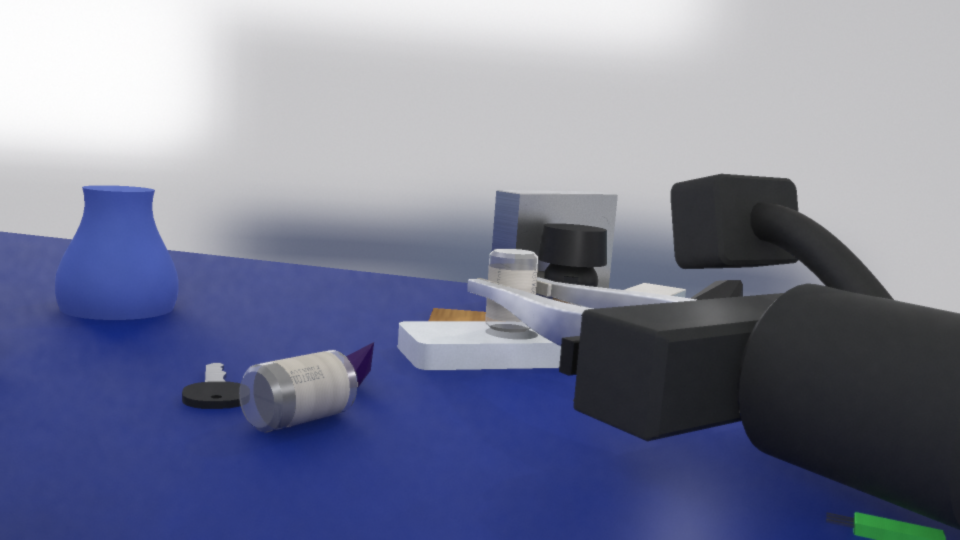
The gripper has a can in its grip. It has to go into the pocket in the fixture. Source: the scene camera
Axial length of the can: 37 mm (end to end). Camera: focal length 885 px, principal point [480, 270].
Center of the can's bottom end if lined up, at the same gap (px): [511, 329]
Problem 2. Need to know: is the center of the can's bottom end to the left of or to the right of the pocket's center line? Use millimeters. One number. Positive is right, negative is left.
-1.4
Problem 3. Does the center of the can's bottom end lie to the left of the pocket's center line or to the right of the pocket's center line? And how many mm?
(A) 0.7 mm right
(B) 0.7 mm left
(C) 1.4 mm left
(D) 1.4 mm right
C
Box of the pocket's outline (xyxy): [485, 327, 538, 339]
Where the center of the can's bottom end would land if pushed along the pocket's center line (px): [508, 331]
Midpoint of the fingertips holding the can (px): [499, 282]
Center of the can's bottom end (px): [509, 328]
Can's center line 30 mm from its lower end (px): [513, 266]
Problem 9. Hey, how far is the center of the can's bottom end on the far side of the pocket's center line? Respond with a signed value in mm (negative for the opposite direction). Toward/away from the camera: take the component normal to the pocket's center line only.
1.9
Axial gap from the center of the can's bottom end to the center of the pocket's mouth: 1.9 mm
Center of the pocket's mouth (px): [511, 333]
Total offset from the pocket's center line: 2.4 mm
